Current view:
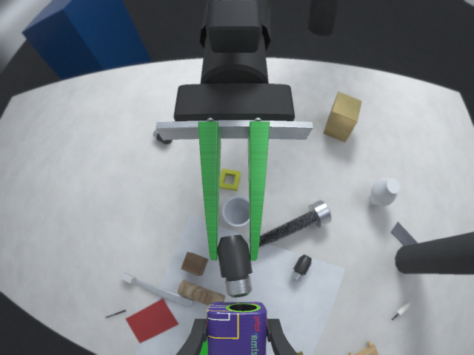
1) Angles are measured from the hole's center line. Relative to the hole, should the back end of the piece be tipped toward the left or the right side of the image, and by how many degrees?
Toward the right side, 9 degrees

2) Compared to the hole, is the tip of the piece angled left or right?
Right.

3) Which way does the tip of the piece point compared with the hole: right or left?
Right

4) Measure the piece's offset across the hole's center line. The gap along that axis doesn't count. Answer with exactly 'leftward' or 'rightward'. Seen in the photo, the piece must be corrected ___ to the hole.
rightward

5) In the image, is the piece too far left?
Yes
